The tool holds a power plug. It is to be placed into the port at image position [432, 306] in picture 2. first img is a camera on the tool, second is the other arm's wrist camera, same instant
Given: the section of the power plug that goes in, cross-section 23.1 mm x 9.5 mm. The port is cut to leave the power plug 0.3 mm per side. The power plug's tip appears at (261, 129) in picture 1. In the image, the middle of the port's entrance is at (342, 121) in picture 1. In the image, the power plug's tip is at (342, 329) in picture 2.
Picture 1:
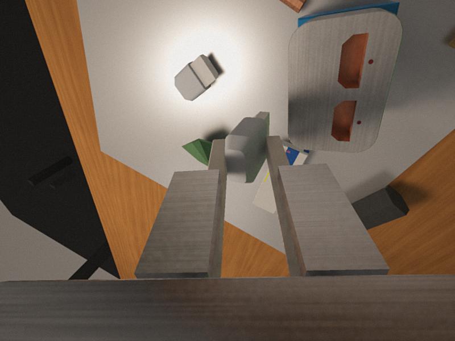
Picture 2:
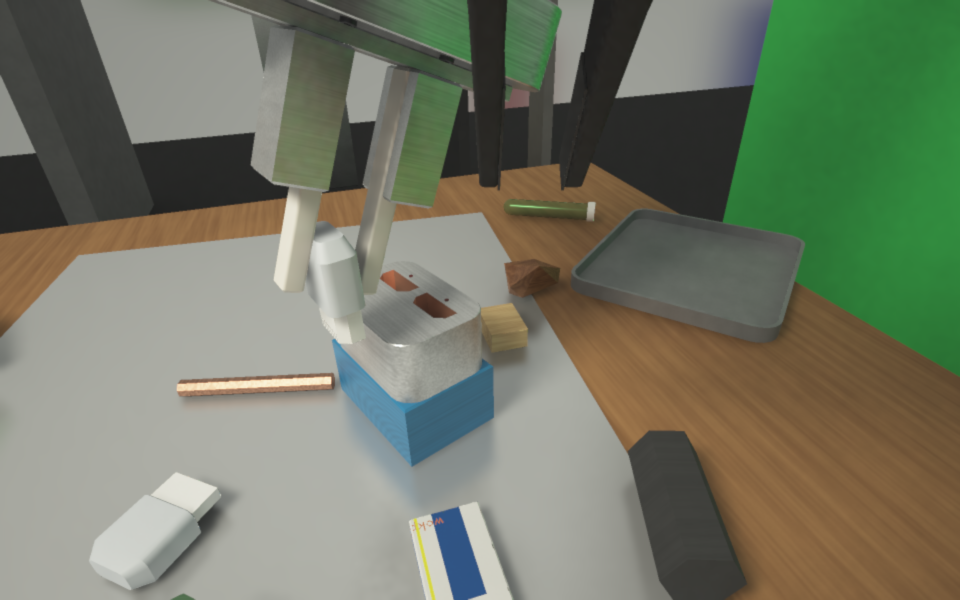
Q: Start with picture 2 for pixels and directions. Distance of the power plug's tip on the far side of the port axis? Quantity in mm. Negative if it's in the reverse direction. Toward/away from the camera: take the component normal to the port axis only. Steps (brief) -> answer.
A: Picture 2: leading end at (342, 329), port at (432, 306)
Picture 1: leading end at (261, 129), port at (342, 121)
Let g be the gap along the axis, d the offset away from picture 2's camera, and s the offset to the right in picture 2
s ≈ -37.8 mm
In picture 2 it looks -6.2 mm out along the axis: 0.85 g + 0.52 d + 0.05 s = -6.2
In picture 1 it looks 2.6 mm out along the axis: 0.4 g - 0.78 d + 0.47 s = 2.6
Solving: g = 8.3 mm, d = -21.9 mm
Answer: -21.9
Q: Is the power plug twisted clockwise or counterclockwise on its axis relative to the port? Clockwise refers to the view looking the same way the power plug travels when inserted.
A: Clockwise
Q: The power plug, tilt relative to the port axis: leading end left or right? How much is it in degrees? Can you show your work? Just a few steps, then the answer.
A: Leading end at (342, 329)
30 mm back along its center line: (328, 261)
If it were straight, that would be at (329, 261)
The difference has a component of 1.2 px left
At about 2.86 px/mm, that's 1.2 / 2.86 = 0.4 mm
Its tail end leans asin(0.4 / 30) = 1° that way, so its leading end points right
Answer: Right, 1°
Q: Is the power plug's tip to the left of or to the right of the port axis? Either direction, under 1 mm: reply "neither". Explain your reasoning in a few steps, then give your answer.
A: Leading end at (342, 329), port at (432, 306)
Gap along the axis ≈ 8.3 mm
Pushed straight in, it lands at (345, 346)
Its miss has a component of 91.1 px left
Scale that way ≈ 2.41 px/mm
Offset = 91.1 / 2.41 = 37.8 mm
Answer: Left
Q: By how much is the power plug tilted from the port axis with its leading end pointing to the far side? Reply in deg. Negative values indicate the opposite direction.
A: 0
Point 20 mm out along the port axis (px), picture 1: (341, 138)
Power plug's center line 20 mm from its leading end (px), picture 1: (250, 145)
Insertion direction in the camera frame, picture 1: [0.40, -0.57, 0.72]
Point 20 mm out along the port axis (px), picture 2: (429, 266)
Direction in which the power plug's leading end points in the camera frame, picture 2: [0.04, 0.85, 0.52]
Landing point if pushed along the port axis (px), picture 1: (265, 123)
